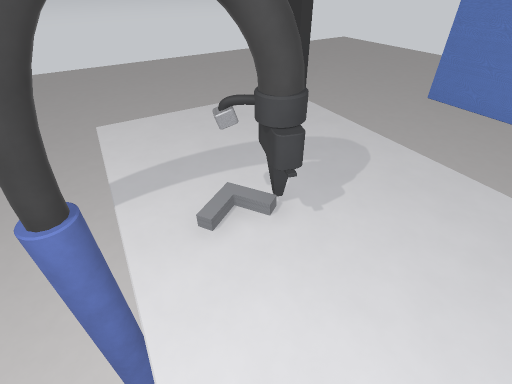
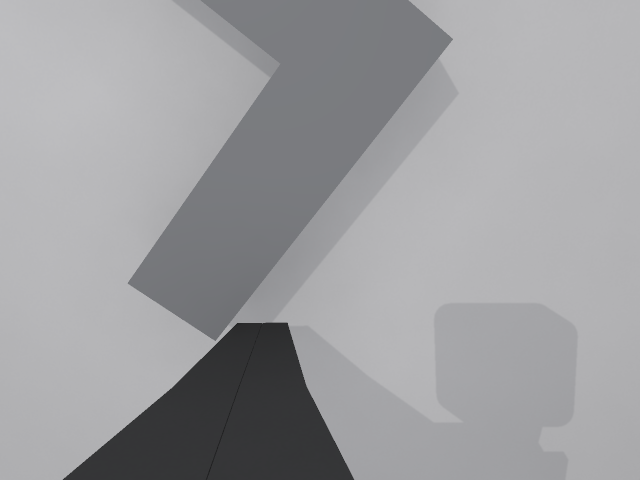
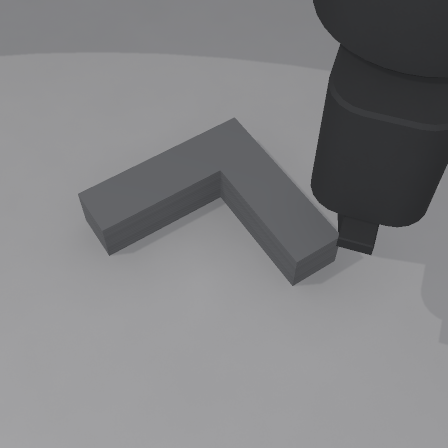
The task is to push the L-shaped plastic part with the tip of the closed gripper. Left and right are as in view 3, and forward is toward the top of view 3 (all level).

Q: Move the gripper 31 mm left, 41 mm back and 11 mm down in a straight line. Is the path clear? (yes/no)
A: no
